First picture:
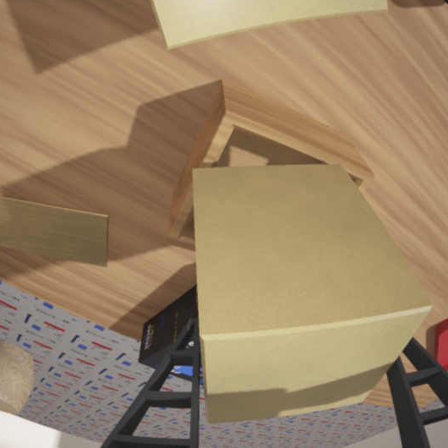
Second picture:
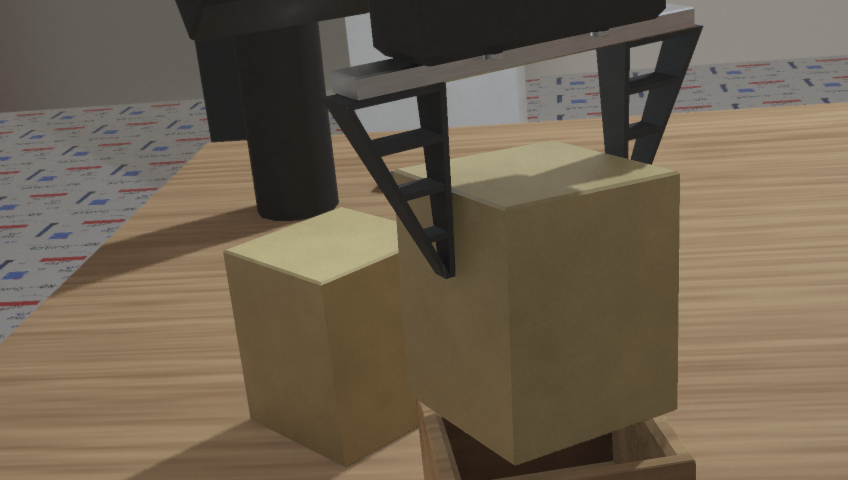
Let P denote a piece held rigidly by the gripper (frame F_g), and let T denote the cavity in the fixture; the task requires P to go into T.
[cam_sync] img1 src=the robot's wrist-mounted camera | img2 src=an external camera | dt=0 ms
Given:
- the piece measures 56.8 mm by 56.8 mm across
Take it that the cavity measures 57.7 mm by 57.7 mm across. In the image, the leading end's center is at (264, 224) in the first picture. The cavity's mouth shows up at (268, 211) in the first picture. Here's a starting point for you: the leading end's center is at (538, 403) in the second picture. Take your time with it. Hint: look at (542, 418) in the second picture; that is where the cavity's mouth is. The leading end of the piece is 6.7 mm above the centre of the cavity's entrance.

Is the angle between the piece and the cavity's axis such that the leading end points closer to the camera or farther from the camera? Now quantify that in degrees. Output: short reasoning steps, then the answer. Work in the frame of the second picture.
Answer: Leading end at (538, 403)
50 mm back along its center line: (534, 241)
If it were straight, that would be at (528, 245)
The difference has a component of 3.8 px farther from the camera
At about 1.25 px/mm, that's 3.8 / 1.25 = 3.0 mm
Its tail end leans asin(3.0 / 50) = 3° that way, so its leading end points closer to the camera
Answer: 3° closer
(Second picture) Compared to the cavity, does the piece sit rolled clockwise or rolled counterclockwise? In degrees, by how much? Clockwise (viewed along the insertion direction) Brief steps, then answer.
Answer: Across its leading end, its midline runs from (459, 428) to (611, 380)
Matched to the cavity, that would run from (446, 413) to (628, 393)
So it's rolled about 23° counterclockwise
Answer: 23° counterclockwise
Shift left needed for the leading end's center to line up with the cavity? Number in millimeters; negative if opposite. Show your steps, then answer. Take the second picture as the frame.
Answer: Leading end at (538, 403), cavity at (542, 418)
Gap along the axis ≈ 6.7 mm
Pushed straight in, it lands at (539, 423)
Its miss has a component of 3.4 px left
Scale that way ≈ 3.37 px/mm
Offset = 3.4 / 3.37 = 1.0 mm
Answer: -1.0
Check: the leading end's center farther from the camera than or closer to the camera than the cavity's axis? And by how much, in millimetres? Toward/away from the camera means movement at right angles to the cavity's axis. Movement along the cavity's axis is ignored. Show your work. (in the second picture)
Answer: The second picture: leading end at (538, 403), cavity at (542, 418)
The first picture: leading end at (264, 224), cavity at (268, 211)
Let g be the gap along the axis, d the offset away from the second picture's camera, and s the offset to the right in the second picture
s ≈ -1.0 mm
In the second picture it looks 4.5 mm out along the axis: 0.87 g + 0.49 d = 4.5
In the first picture it looks 5.1 mm out along the axis: 0.63 g - 0.51 d + 0.58 s = 5.1
Solving: g = 6.7 mm, d = -2.8 mm
Answer: 2.8 mm closer
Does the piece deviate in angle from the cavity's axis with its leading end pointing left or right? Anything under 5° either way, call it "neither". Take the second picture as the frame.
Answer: neither
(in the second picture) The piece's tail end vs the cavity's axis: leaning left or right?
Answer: right
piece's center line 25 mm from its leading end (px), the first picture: (276, 267)
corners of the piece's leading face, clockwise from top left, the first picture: (194, 169), (337, 164), (314, 266), (200, 274)
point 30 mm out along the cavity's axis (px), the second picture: (537, 327)
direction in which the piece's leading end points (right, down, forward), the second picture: [0.05, 0.96, 0.29]
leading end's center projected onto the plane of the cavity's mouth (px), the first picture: (262, 214)
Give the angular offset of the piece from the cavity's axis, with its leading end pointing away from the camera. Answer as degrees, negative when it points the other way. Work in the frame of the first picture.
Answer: 1
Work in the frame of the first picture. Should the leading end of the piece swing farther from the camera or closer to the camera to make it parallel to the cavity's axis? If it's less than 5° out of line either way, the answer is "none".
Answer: none
